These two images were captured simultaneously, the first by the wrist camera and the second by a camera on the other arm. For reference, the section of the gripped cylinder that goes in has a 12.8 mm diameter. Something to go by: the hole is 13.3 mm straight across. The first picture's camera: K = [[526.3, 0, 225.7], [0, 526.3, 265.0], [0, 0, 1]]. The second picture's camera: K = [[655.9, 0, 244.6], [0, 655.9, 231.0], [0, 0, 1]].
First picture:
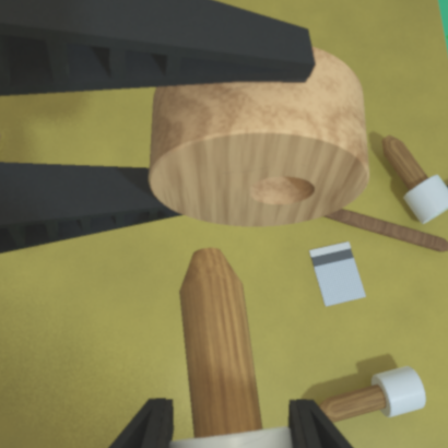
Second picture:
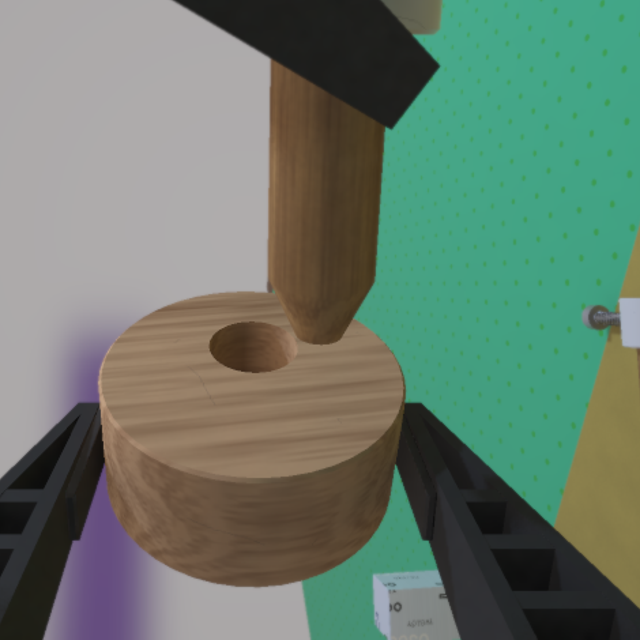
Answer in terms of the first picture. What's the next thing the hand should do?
Swing the gripped cylinder's tail end 7° left, pivoting on its tip. Shift the gripped cylinder 15 mm right and 4 mm closer to the camera. Then slide it straight in.
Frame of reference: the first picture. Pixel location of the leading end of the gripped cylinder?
(206, 252)
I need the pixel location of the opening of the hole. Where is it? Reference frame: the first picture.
(281, 191)
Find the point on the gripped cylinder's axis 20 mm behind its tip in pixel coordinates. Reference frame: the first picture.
(218, 350)
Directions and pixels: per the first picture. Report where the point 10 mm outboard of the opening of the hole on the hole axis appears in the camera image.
(282, 238)
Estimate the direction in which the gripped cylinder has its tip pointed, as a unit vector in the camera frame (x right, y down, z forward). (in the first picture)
[-0.12, -0.95, 0.28]
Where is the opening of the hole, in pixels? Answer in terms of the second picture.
(253, 345)
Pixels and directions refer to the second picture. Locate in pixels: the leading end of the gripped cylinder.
(318, 334)
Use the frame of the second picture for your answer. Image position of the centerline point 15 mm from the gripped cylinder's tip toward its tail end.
(323, 217)
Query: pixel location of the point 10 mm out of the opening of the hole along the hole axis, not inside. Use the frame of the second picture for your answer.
(255, 287)
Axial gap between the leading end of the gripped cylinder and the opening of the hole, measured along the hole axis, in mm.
11 mm
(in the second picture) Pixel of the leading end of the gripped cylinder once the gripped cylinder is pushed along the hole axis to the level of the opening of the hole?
(312, 407)
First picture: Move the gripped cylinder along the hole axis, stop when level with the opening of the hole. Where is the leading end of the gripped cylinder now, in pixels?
(207, 200)
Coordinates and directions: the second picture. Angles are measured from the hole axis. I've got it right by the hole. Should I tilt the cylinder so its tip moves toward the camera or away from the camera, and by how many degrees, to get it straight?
Tip away from the camera, 7°
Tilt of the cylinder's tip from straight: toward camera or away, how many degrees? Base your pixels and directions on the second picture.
Toward, 7°
